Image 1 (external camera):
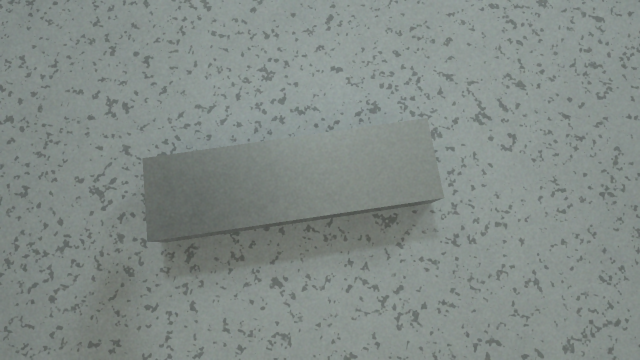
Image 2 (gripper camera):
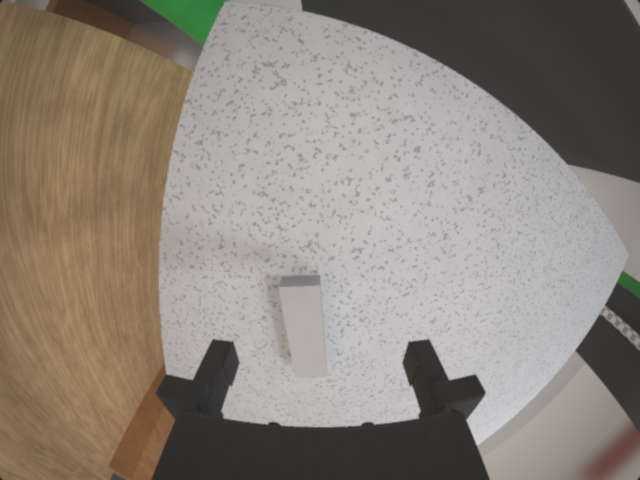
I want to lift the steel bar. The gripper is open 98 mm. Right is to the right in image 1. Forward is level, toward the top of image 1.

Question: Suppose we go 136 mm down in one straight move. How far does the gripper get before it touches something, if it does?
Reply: About 127 mm
